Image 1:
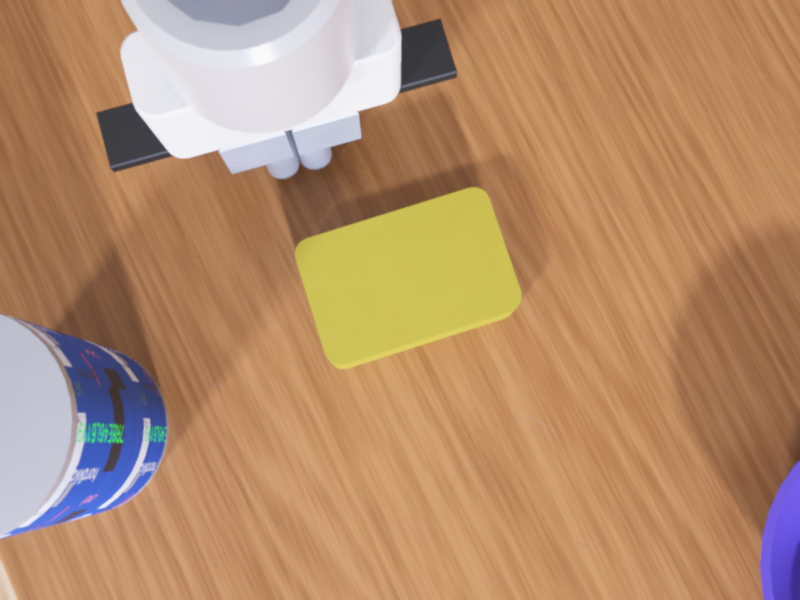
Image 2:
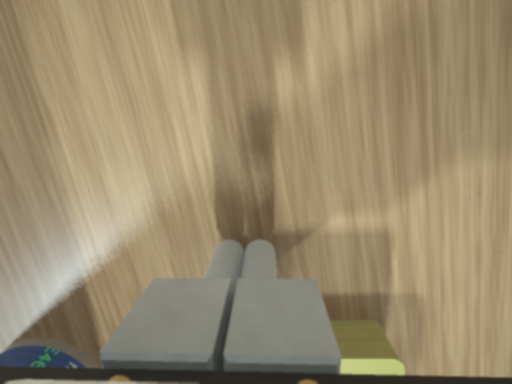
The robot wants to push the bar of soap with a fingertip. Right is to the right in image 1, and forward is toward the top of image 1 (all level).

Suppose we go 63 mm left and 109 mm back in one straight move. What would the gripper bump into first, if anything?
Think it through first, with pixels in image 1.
Path of the gripper's tip: (297, 153) to (131, 426)
Height above the table: 6 mm to 6 mm
After 60 mm, the body of the gripper hits the can at (10, 324).
Answer: The can
